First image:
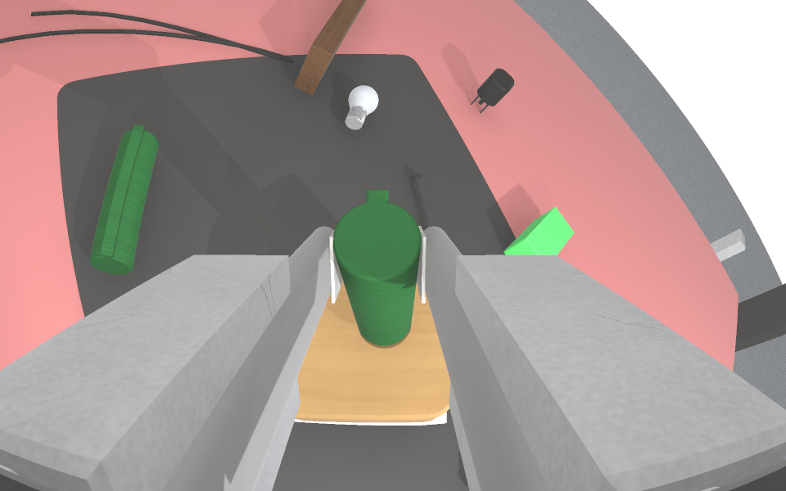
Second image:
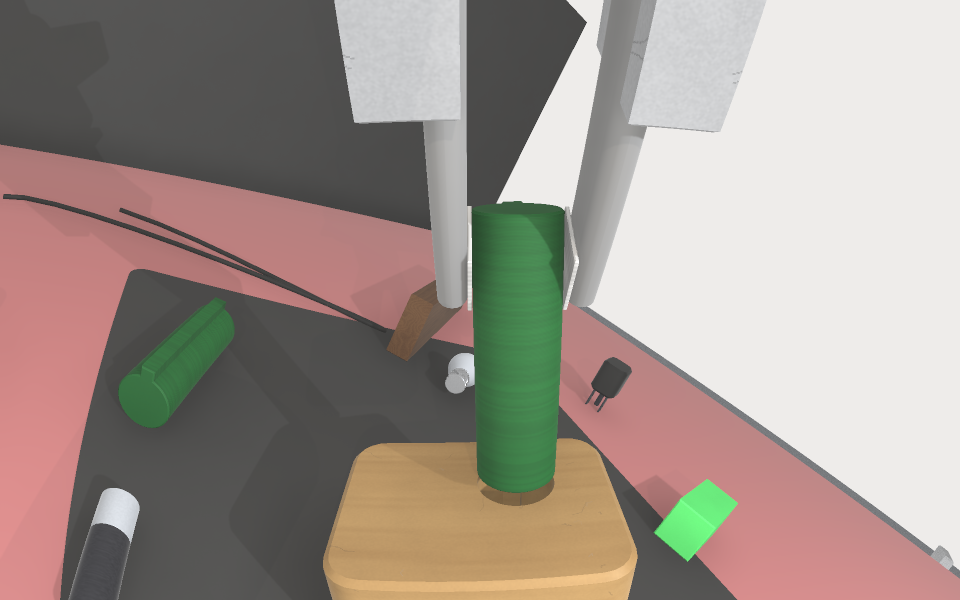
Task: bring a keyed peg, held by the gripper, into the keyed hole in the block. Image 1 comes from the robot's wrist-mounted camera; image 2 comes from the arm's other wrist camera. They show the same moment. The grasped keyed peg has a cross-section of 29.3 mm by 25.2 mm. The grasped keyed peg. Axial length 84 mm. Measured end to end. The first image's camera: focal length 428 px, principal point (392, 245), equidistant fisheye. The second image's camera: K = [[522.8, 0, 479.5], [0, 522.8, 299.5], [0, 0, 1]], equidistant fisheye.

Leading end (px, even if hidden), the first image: (384, 319)
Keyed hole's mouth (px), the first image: (384, 322)
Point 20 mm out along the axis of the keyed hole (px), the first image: (383, 309)
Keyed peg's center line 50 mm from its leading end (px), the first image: (380, 280)
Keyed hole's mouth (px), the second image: (515, 481)
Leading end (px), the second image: (516, 470)
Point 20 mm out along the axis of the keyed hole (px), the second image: (516, 430)
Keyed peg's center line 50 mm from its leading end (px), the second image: (517, 326)
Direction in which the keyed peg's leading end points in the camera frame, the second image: [0.02, 0.95, 0.30]
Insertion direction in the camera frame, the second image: [0.02, 0.95, 0.30]
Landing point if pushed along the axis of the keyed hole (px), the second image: (515, 481)
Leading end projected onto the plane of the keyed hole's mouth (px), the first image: (384, 322)
